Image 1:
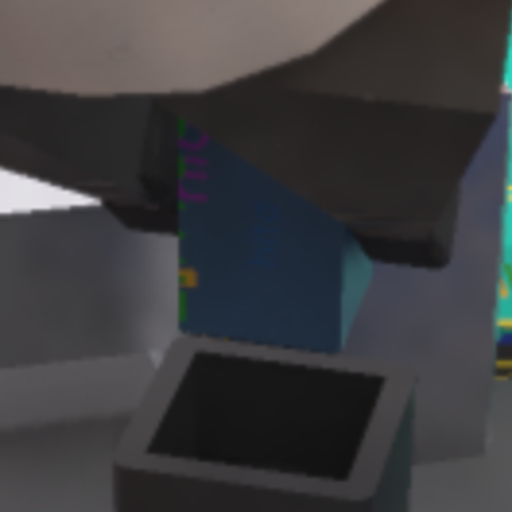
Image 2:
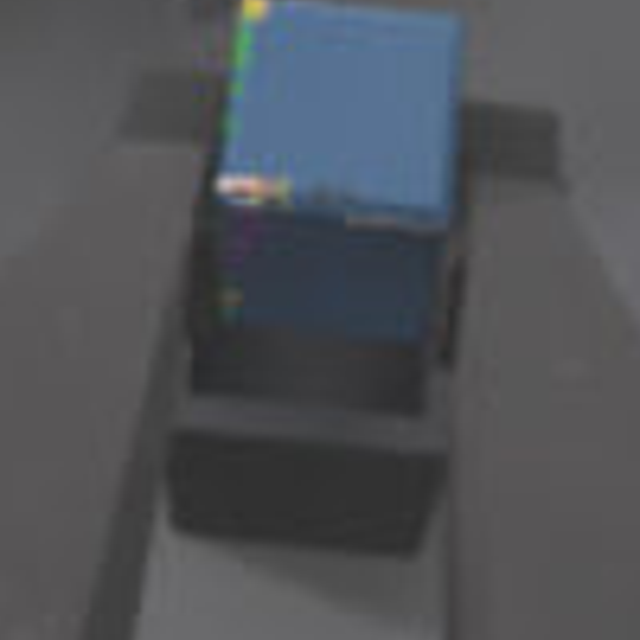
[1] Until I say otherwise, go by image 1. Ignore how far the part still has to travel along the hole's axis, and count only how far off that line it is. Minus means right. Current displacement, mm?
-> -0.7 mm
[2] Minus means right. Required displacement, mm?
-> 0.7 mm
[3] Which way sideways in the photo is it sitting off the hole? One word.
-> right
